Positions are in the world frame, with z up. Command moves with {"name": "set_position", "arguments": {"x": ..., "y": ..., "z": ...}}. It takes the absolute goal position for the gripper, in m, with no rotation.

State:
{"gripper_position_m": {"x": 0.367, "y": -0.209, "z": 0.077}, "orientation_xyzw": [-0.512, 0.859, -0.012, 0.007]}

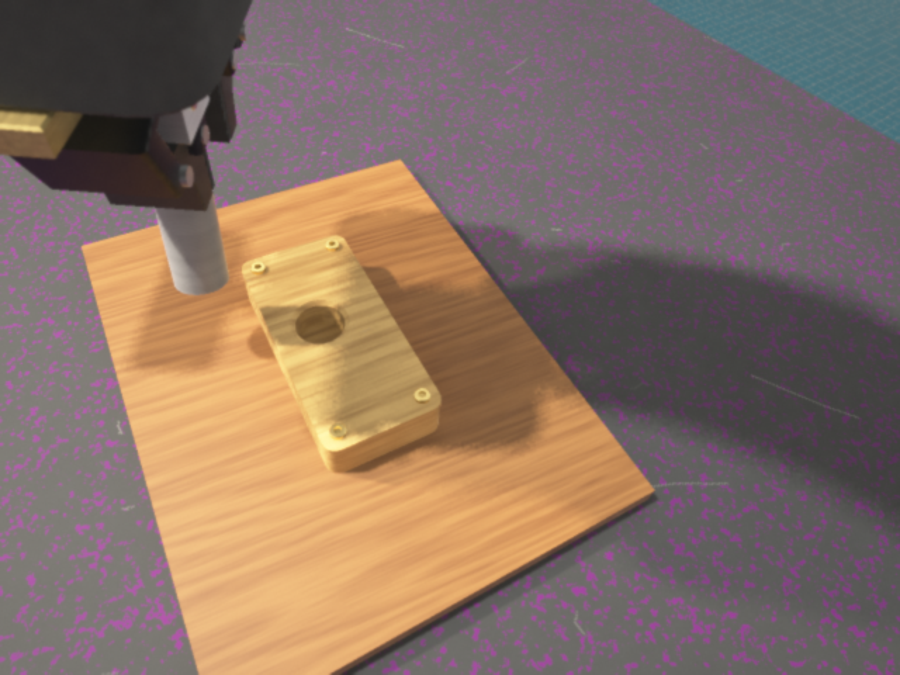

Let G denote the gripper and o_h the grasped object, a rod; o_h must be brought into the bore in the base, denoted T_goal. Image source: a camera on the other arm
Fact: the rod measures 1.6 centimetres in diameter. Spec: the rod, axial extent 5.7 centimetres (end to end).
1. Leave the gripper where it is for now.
{"name": "set_position", "arguments": {"x": 0.367, "y": -0.209, "z": 0.077}}

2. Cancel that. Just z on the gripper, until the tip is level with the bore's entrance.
{"name": "set_position", "arguments": {"x": 0.367, "y": -0.209, "z": 0.059}}
